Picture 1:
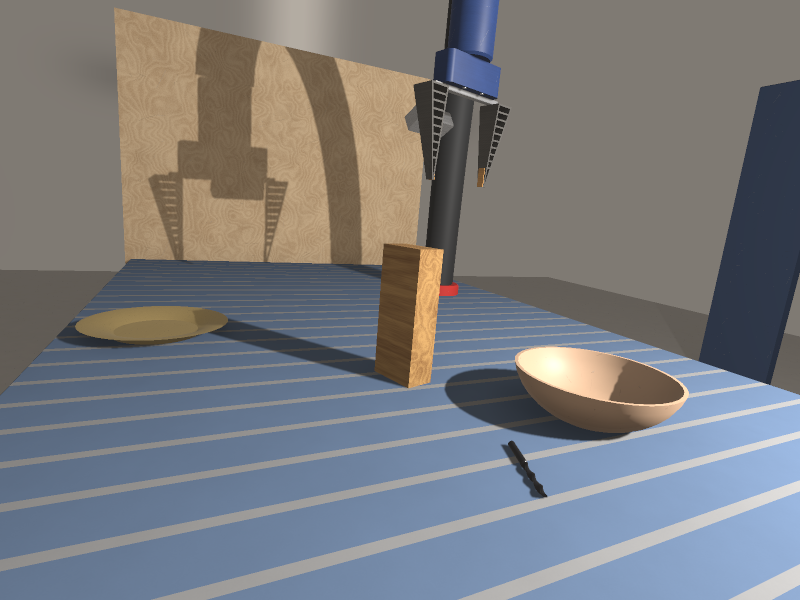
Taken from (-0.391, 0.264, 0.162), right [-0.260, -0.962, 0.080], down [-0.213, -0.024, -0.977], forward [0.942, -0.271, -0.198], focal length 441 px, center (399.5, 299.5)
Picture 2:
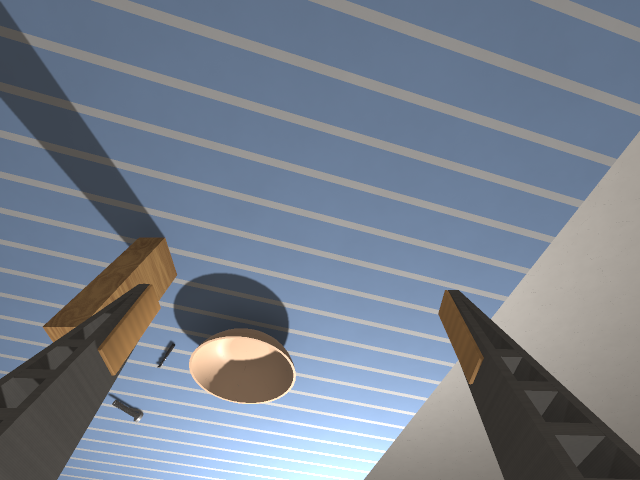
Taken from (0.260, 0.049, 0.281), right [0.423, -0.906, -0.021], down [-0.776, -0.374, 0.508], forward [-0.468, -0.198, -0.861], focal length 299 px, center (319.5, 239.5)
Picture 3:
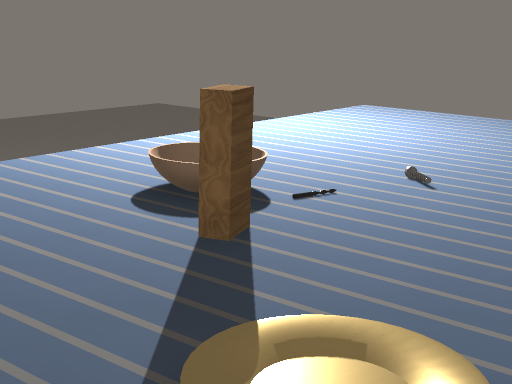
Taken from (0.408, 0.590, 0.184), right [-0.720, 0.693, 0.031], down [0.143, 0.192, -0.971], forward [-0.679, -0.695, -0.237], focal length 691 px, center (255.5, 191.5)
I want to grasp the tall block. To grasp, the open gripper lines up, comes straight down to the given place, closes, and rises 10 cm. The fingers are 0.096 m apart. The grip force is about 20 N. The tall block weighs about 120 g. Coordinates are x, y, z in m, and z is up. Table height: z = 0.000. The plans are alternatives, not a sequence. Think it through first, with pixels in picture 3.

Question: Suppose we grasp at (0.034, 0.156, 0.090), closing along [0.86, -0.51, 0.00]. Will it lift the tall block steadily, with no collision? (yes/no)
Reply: Open fingertips: (156, 138) and (269, 137)
Their height above the table: 0.090 m
Way in: clear.
The fingers overlap it by 0.040 m from their tips.
They only catch its edge, so the first finger pushes it aside.
Answer: no

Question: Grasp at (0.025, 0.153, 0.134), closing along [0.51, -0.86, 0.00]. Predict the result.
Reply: Open fingertips: (167, 82) and (277, 88)
Their height above the table: 0.134 m
Way in: clear.
Between the pads: nothing. They close 0.004 m short of it.
Answer: The fingers miss it, and close on air.

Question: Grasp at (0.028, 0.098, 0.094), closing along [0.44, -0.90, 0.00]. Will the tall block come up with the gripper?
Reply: Open fingertips: (130, 120) and (227, 128)
Their height above the table: 0.094 m
Way in: a finger hits the tall block at (225, 88).
Answer: No.

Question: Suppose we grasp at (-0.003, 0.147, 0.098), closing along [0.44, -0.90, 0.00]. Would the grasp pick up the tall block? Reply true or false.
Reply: Open fingertips: (190, 119) and (292, 127)
Their height above the table: 0.098 m
Way in: clear.
The fingers overlap it by 0.031 m from their tips.
Width at the pads: 0.031 m
Once gripped, the pads press on it head-on.
Weight: about 120 g
Center of mass: (226, 161), 0.006 m horizontally from the middle of where it's gripped
The pads can hold that.
Answer: true

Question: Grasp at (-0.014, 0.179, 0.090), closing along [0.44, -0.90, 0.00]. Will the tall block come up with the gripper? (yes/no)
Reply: Open fingertips: (223, 132) and (328, 142)
Their height above the table: 0.090 m
Way in: a finger hits the tall block at (225, 87).
Answer: no
